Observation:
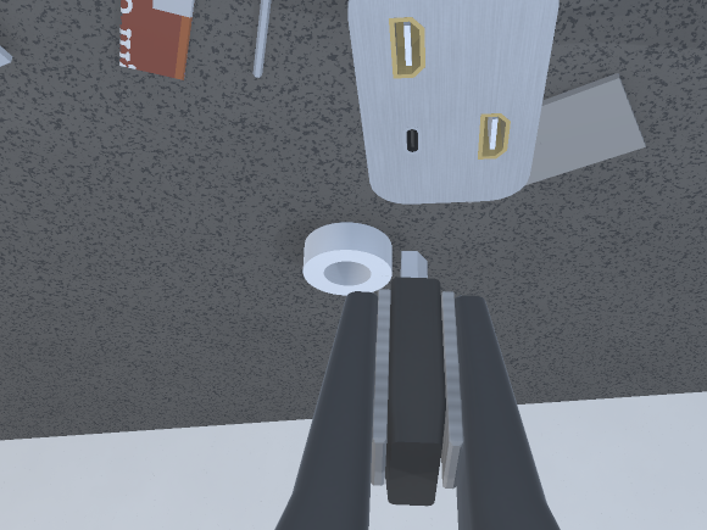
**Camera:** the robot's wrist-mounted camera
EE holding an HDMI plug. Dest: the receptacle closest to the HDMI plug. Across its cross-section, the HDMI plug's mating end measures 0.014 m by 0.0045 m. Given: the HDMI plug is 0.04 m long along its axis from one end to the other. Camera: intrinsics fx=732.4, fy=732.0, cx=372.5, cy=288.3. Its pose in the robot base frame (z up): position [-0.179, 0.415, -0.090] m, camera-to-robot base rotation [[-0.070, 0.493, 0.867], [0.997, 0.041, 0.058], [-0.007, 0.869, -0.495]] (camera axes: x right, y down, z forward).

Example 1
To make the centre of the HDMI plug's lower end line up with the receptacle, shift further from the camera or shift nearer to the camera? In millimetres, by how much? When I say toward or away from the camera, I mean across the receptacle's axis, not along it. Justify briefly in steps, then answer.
Leading end at (412, 280), receptacle at (408, 48)
Gap along the axis ≈ 58.4 mm
Pushed straight in, it lands at (407, 49)
Its miss has a component of 0.8 px further from the camera
Scale that way ≈ 3.56 px/mm
Offset = 0.8 / 3.56 = 0.2 mm
Answer: nearer, 0.2 mm
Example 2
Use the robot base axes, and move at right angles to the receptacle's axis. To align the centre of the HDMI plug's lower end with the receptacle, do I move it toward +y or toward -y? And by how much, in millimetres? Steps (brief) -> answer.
Move to the right ≈ 0.2 mm, along [-0.13, 0.99, 0.00]
Move further from the camera ≈ -0.2 mm, along [0.99, 0.13, 0.00]
y: 0.2 × 0.99 + -0.2 × 0.13 = 0.2 mm
Answer: +y, 0.2 mm
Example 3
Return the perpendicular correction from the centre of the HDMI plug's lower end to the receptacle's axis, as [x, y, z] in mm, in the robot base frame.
[-0.2, 0.1, 0.0]
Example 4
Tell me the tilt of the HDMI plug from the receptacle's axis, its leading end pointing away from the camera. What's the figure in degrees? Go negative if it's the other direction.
17
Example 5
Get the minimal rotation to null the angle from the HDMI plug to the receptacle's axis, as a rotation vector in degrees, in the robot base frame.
[-3, 17, 0]
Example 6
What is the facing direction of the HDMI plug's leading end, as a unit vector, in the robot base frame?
[0.29, 0.05, -0.95]
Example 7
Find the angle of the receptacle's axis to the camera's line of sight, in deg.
42°
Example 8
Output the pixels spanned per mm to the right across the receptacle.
4.6
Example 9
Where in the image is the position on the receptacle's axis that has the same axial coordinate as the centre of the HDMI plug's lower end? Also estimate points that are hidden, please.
(413, 279)
